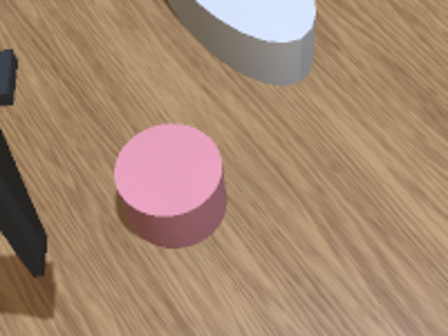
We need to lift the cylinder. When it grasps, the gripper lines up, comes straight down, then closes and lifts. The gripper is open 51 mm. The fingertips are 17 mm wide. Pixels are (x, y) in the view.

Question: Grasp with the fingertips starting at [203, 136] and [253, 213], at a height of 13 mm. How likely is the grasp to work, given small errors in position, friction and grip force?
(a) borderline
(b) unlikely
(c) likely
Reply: b
